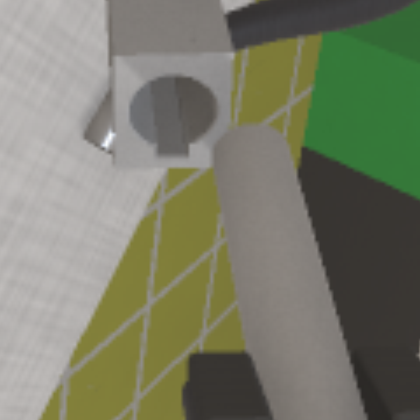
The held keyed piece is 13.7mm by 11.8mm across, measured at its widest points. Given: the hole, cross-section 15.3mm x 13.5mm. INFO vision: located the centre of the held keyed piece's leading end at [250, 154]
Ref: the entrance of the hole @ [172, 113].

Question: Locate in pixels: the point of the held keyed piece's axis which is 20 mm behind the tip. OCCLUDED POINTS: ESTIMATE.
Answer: [273, 255]
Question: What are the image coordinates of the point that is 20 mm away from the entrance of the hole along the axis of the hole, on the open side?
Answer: [185, 204]
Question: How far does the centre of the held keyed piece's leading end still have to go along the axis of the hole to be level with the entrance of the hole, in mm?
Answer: 5.3 mm
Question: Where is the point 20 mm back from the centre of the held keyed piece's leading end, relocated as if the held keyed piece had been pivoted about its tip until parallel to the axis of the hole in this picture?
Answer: [273, 252]
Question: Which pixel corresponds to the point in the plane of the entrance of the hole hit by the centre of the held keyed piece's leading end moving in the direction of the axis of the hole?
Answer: [245, 132]
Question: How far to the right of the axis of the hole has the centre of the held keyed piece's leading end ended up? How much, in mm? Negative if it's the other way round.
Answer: 10.4
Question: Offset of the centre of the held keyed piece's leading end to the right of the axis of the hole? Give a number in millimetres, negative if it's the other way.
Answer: 10.4
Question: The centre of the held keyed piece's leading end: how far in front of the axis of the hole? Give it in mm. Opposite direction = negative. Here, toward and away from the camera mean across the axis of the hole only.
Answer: -6.1
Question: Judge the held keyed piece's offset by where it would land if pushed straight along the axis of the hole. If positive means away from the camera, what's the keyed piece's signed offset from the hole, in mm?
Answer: +6.1 mm
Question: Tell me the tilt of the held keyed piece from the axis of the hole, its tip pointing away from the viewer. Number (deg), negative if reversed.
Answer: -1
